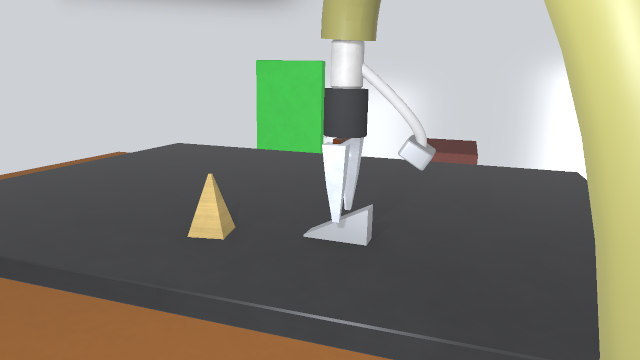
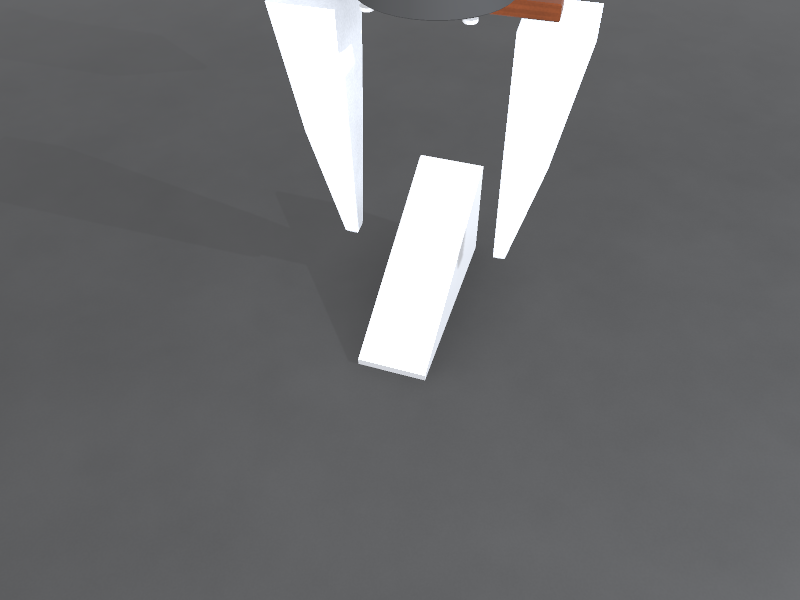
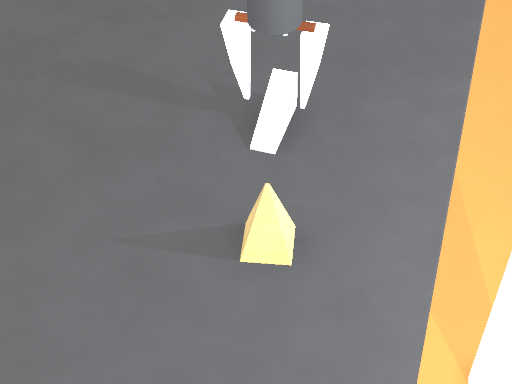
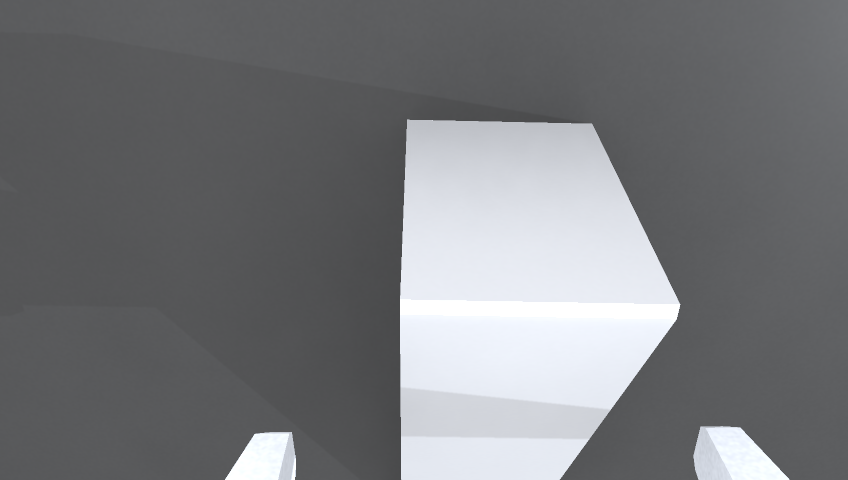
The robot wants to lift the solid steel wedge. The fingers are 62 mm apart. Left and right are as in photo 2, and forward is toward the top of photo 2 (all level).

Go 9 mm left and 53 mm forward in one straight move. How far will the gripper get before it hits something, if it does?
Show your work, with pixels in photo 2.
Path of the gripper's tip: (425, 240) to (404, 172)
Height above the table: 32 mm to 32 mm
After 33 mm, a finger hits the solid steel wedge at (481, 171).
Answer: About 33 mm
